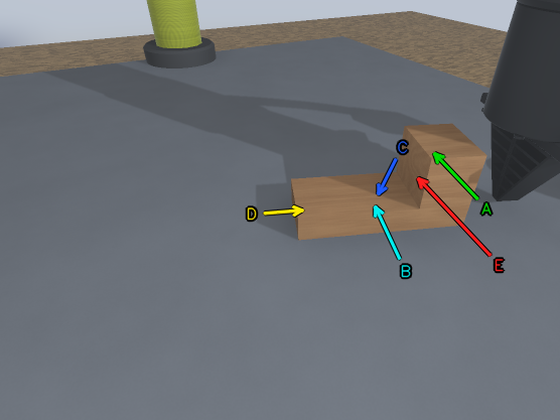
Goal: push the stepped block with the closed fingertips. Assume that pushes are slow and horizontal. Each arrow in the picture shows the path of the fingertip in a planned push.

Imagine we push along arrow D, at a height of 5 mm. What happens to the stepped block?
It slides along with almost no turn.
